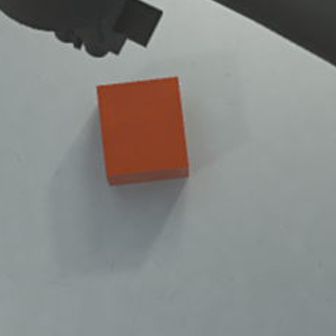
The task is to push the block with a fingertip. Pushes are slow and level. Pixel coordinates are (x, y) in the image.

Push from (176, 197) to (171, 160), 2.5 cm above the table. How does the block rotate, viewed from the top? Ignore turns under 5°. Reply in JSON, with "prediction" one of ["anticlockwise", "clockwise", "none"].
{"prediction": "anticlockwise"}
